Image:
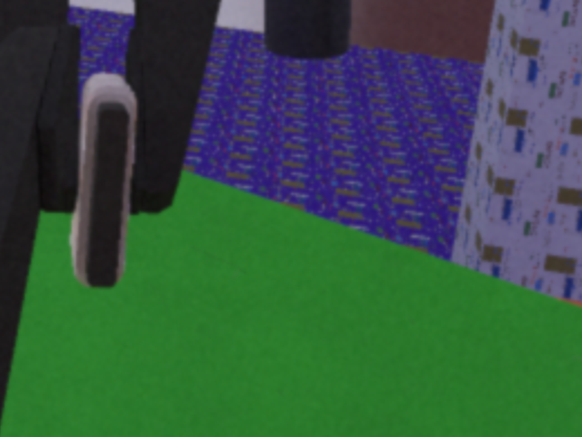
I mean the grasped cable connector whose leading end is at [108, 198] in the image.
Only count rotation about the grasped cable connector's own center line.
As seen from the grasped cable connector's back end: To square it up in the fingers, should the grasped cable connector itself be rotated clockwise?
Yes
